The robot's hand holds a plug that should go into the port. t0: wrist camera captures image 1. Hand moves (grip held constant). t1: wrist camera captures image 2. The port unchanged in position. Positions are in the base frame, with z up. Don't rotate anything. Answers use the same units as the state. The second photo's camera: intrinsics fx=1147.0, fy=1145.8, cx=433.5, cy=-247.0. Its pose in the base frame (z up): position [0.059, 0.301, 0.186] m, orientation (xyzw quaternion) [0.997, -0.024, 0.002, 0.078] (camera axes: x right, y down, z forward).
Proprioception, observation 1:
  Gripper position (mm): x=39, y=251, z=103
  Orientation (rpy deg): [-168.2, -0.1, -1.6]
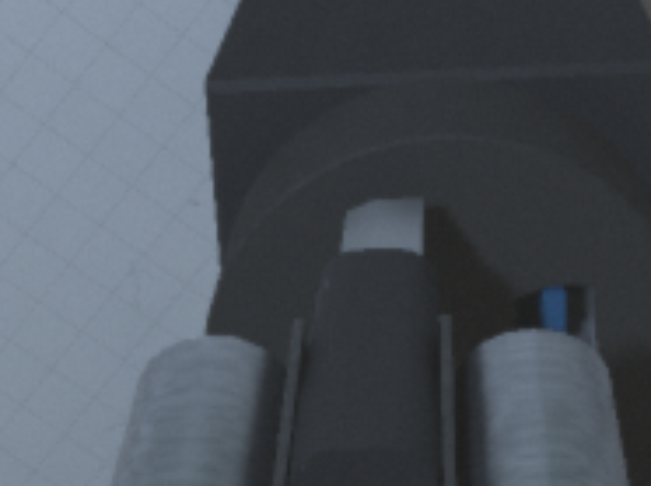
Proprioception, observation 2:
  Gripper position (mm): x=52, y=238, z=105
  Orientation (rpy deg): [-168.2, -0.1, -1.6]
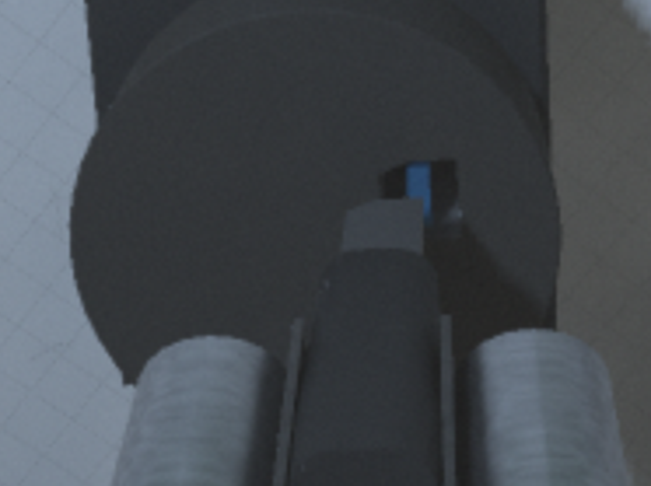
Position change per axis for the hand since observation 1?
x=13, y=-13, z=2

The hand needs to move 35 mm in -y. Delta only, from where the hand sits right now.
x=0, y=-35, z=0
